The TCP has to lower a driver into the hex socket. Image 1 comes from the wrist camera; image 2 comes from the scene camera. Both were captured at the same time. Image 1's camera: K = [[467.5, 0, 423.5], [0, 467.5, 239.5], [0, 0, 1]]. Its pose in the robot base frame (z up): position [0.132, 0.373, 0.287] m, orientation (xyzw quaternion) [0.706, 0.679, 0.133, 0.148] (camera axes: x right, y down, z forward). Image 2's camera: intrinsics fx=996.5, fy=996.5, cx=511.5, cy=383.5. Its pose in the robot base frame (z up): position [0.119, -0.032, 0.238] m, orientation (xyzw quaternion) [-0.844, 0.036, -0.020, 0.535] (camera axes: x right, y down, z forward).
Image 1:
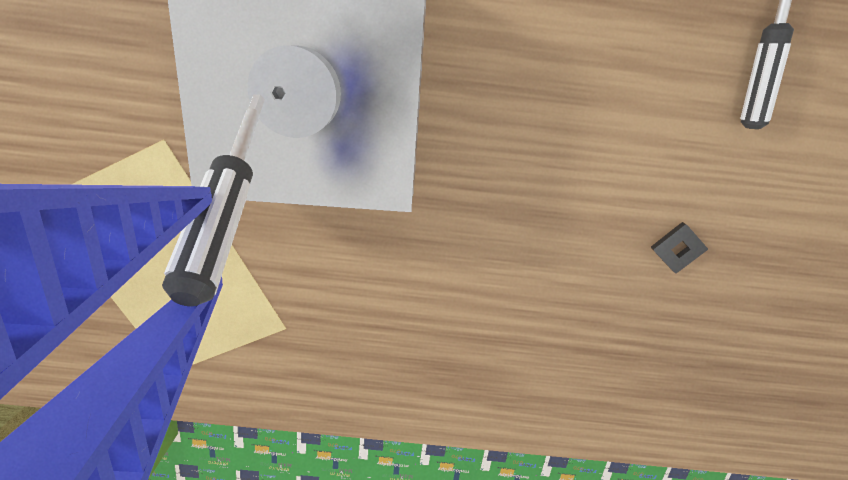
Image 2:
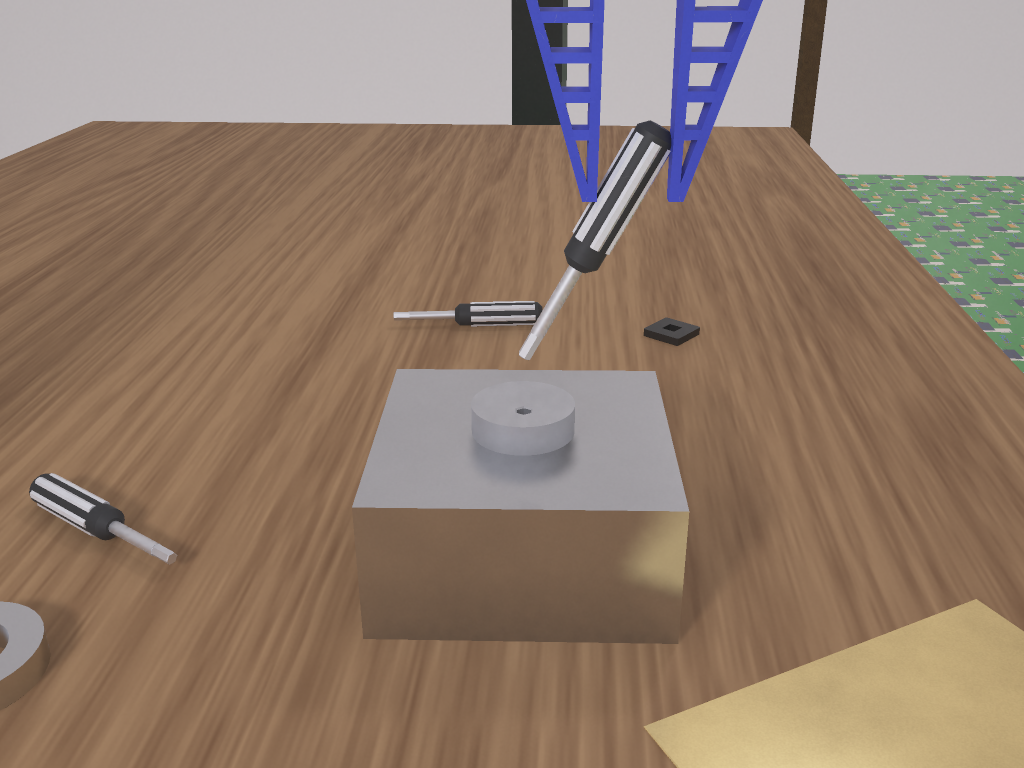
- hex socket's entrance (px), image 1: (278, 93)
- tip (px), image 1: (258, 98)
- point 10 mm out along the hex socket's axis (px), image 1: (271, 95)
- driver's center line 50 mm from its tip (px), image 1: (226, 186)
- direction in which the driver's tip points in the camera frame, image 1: [0.00, -0.79, 0.62]
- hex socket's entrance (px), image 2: (523, 410)
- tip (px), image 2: (523, 356)
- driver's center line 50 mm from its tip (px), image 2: (592, 240)
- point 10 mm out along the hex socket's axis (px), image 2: (523, 386)
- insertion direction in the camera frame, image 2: [0.00, 0.90, 0.43]
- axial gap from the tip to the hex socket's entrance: 22.7 mm
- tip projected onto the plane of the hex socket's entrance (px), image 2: (523, 411)
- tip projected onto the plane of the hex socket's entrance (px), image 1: (275, 93)
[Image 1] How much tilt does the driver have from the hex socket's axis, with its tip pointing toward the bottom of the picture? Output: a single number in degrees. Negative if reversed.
-28
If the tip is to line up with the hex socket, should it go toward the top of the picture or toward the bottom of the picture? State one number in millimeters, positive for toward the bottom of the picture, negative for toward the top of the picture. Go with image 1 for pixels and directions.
0.4
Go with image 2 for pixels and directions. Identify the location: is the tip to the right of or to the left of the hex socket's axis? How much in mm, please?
0.0 mm
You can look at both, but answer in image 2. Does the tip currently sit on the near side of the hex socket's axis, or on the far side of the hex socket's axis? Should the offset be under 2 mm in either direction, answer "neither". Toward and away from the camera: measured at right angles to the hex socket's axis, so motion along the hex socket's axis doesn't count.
neither
